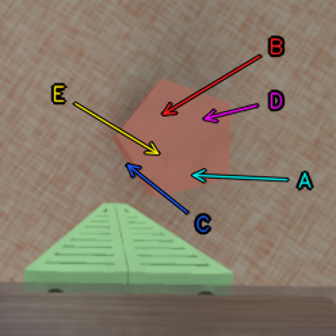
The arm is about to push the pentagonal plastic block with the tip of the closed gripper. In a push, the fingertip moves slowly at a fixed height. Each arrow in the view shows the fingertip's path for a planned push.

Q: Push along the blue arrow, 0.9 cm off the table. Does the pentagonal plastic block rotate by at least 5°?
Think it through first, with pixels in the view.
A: The push goes from (187, 212) to (128, 165).
In the view, it goes mostly left.
The center of mass is at (172, 139).
The push's line passes below the center of mass.
Pushing left, below the center of mass, turns it clockwise.
Answer: Yes
